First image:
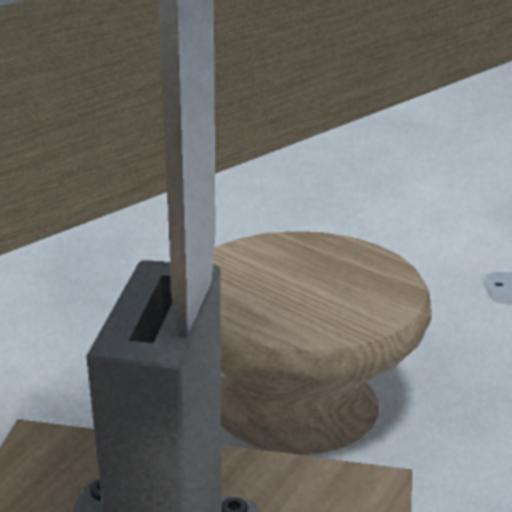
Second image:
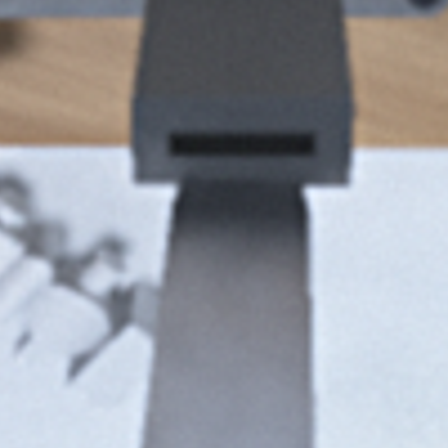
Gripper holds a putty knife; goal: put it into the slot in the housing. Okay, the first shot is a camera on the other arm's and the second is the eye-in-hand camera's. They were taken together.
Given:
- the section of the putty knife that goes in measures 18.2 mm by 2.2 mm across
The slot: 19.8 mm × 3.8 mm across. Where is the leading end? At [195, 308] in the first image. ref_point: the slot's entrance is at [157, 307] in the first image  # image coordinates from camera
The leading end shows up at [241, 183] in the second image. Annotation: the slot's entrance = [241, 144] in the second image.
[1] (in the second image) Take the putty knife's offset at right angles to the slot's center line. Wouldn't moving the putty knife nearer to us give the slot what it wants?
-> Yes
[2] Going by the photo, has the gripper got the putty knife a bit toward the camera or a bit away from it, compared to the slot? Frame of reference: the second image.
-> A bit away from the camera, 6 mm.
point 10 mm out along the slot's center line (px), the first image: [155, 247]
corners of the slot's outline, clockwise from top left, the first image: [161, 274], [184, 276], [153, 343], [128, 340]
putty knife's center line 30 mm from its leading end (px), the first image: [190, 110]
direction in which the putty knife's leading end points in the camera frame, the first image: [0.07, 0.80, 0.59]
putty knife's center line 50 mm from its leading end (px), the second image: [229, 406]
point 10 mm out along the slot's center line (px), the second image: [240, 180]
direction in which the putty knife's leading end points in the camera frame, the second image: [0.12, -0.49, 0.87]
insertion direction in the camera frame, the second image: [0.10, -0.49, 0.87]
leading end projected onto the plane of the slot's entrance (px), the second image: [241, 182]
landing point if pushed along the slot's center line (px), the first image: [195, 310]
